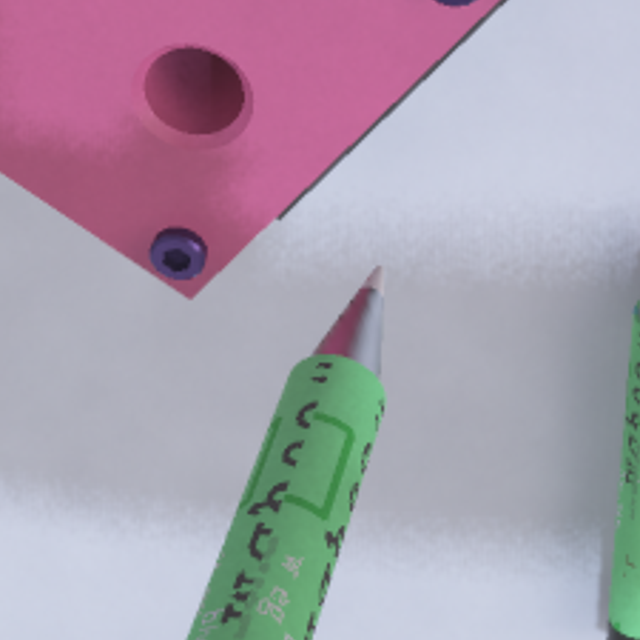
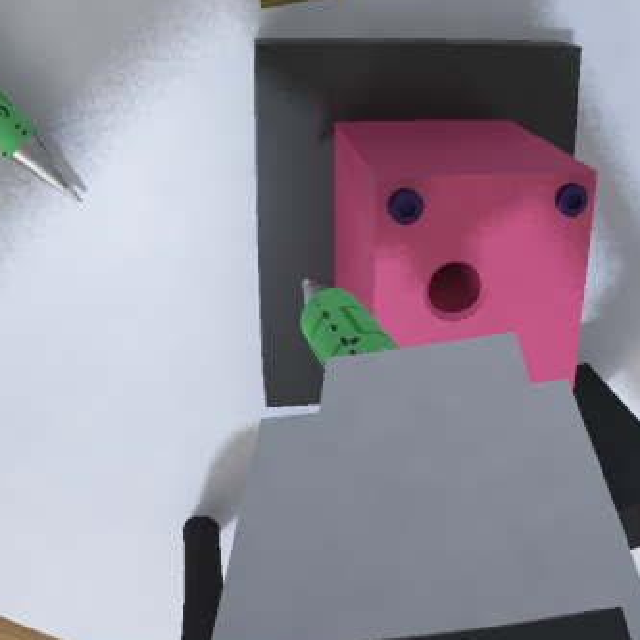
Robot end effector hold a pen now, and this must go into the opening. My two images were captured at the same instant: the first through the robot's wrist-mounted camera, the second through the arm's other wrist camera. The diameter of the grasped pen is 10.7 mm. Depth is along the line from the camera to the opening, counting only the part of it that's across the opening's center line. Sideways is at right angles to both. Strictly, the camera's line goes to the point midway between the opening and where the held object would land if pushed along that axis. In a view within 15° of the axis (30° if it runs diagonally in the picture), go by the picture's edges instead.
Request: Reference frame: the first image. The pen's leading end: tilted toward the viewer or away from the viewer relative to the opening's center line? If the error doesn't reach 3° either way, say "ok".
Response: ok
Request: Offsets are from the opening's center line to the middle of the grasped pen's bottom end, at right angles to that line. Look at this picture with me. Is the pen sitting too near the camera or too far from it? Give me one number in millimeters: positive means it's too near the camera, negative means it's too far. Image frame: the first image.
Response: -17.2 mm
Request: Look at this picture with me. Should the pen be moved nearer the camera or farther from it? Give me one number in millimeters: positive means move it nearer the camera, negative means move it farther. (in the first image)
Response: +17.2 mm
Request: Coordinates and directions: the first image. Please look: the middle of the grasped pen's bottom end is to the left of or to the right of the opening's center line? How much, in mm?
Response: right, 24.7 mm
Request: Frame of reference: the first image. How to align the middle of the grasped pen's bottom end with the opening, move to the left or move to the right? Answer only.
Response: left
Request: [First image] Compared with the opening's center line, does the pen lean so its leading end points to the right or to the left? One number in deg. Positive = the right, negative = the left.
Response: +7
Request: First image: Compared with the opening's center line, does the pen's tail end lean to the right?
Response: no
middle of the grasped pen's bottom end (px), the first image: (379, 269)
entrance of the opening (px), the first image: (191, 98)
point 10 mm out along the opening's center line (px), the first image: (174, 150)
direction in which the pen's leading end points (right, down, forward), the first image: [0.31, -0.63, 0.71]
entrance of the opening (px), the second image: (456, 290)
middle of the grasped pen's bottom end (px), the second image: (305, 281)
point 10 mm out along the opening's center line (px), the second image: (471, 310)
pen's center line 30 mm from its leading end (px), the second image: (345, 338)
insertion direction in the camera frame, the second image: [-0.25, -0.30, 0.92]
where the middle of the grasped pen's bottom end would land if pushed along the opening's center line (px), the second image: (305, 281)
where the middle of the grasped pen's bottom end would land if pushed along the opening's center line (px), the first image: (380, 267)
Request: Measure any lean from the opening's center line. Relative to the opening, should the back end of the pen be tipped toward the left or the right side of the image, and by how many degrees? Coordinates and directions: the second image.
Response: Toward the left side, 7 degrees
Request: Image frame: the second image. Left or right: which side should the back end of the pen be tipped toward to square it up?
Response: Left
